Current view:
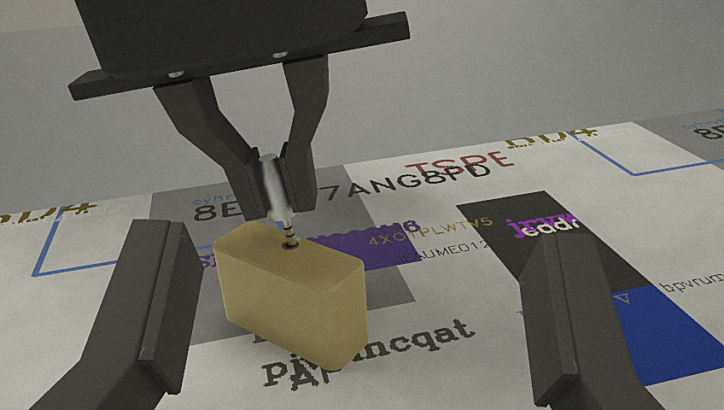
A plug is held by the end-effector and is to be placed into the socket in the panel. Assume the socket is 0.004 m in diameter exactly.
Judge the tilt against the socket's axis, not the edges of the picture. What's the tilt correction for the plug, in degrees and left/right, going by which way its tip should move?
8° left
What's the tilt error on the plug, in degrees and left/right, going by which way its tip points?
8° right
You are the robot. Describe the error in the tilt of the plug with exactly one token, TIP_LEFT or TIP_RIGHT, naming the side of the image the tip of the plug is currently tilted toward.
TIP_RIGHT
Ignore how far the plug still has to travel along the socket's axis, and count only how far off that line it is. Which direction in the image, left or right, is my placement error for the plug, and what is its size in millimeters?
Right, 1.0 mm
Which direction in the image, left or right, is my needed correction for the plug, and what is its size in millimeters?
Left, 1.0 mm
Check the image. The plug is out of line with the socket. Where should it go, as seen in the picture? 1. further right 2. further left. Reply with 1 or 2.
2
